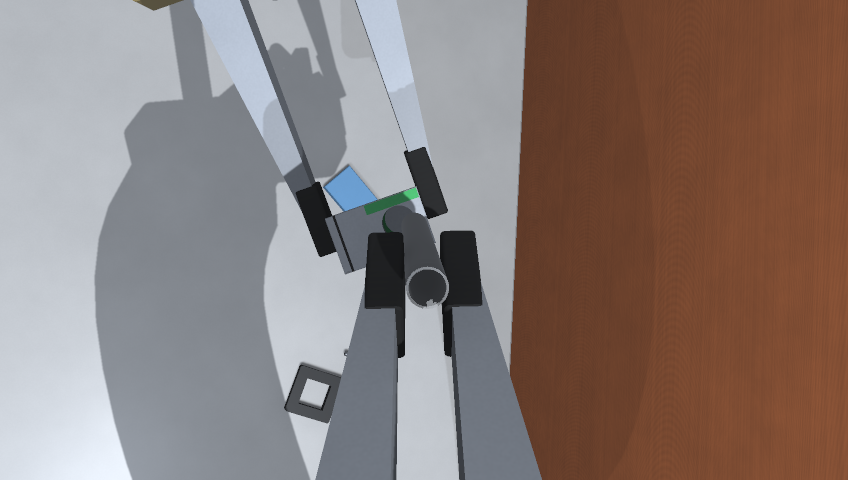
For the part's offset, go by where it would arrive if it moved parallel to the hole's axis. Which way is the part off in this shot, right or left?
It's off to the right.
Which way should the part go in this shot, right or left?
It should go left.
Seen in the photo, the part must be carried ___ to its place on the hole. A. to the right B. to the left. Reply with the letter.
B
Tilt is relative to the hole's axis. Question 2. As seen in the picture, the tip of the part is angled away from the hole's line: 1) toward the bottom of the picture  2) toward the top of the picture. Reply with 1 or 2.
2
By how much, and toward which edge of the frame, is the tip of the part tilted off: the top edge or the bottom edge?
5° toward the top edge
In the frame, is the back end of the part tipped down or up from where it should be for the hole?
down
